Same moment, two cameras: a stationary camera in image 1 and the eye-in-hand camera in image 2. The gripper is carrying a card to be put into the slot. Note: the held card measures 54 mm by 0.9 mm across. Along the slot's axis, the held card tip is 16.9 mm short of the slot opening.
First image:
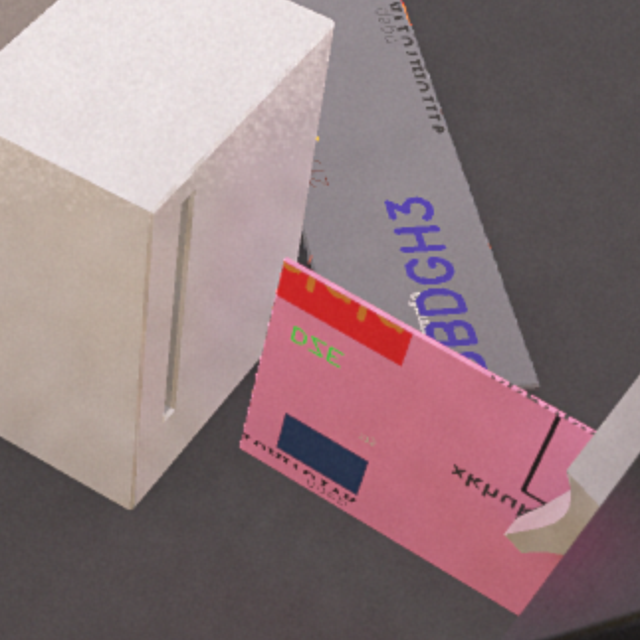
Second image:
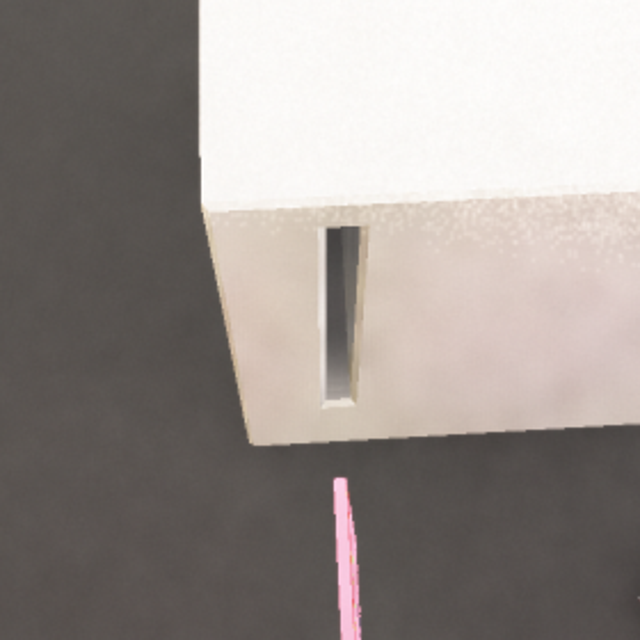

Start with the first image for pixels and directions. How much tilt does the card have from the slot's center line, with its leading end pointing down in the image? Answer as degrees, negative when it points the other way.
-3
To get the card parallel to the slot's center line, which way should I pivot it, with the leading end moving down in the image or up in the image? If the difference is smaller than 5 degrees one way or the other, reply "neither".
neither
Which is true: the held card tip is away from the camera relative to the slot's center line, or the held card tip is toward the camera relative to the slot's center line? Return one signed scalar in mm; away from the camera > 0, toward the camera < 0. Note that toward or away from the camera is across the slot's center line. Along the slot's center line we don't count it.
-0.3
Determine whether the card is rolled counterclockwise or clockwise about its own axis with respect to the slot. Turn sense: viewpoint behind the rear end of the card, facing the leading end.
Counterclockwise
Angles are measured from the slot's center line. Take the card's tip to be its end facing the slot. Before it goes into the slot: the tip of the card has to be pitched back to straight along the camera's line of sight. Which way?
Away from the lens
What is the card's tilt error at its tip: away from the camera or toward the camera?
The tip is off by 4° toward the camera.
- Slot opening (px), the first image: (178, 314)
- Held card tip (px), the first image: (261, 358)
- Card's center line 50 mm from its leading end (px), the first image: (522, 511)
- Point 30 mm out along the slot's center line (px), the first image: (328, 393)
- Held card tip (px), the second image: (346, 514)
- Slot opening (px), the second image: (340, 332)
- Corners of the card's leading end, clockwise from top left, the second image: (334, 479), (346, 479), (355, 539), (347, 539)
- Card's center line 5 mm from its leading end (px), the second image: (349, 573)
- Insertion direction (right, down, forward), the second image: [-0.07, -0.88, 0.48]
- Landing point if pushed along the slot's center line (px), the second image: (337, 332)
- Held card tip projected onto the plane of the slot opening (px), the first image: (177, 314)
